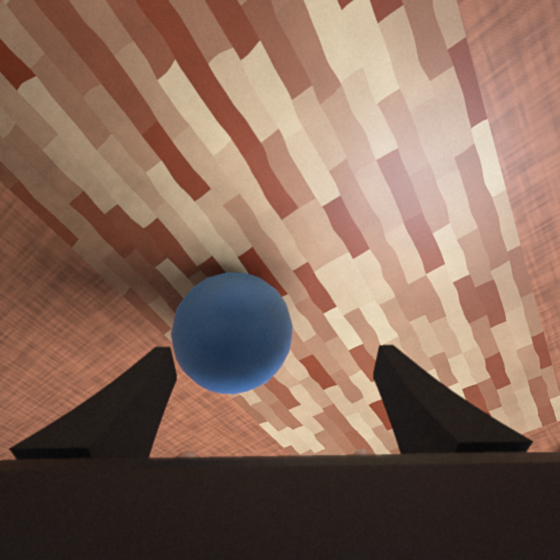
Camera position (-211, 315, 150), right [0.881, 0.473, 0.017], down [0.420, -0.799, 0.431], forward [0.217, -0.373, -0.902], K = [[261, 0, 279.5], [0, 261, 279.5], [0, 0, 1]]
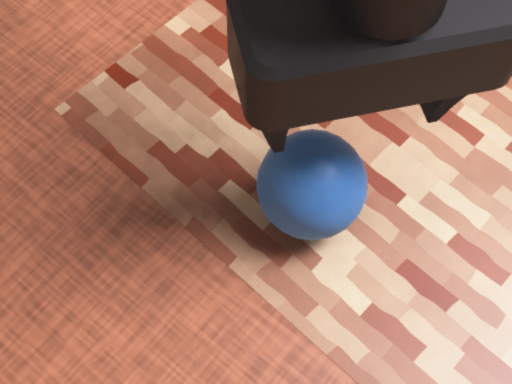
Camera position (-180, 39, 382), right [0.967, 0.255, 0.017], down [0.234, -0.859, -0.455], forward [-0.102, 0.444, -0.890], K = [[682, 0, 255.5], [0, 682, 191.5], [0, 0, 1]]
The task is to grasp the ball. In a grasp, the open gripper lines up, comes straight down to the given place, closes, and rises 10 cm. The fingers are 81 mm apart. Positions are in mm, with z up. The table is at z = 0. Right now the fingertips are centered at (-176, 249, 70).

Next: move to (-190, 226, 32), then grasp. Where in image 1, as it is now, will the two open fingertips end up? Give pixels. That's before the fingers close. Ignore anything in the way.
(159, 332) and (305, 331)

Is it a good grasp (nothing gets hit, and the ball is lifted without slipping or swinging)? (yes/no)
yes

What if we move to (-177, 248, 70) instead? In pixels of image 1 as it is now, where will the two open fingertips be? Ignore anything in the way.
(169, 362) and (370, 361)

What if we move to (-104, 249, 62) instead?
(323, 402) and (487, 400)

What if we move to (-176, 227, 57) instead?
(168, 374) and (338, 373)

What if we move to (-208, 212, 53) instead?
(96, 366) and (264, 364)

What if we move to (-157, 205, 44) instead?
(196, 394) and (339, 393)

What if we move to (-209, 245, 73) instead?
(80, 343) and (300, 342)

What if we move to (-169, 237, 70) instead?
(180, 386) and (371, 384)
